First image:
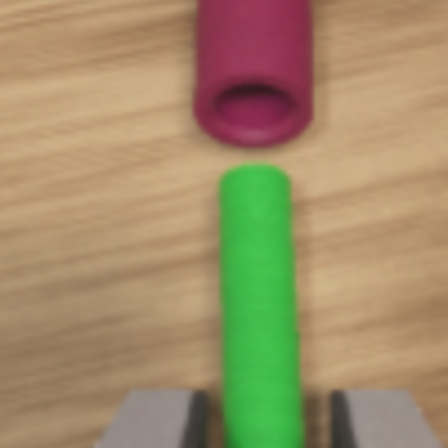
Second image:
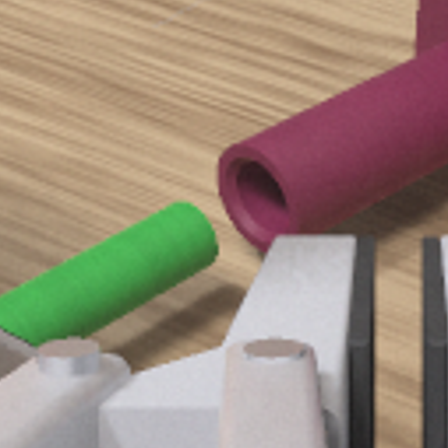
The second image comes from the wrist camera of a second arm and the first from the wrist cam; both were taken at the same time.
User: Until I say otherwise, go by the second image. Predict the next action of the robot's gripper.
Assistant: It's lined up and straight, so slide it straight in.
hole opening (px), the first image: (253,113)
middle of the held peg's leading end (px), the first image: (254,183)
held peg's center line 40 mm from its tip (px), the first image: (264,439)
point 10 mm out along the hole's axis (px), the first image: (253,168)
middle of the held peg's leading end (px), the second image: (193,233)
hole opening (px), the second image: (256,200)
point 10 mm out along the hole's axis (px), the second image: (206,226)
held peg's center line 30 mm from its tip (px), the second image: (26,326)
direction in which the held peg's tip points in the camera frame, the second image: [0.66, -0.40, 0.64]
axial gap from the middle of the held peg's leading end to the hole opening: 13 mm
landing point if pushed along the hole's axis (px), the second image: (257,200)
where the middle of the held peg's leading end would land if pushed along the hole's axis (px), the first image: (255,112)
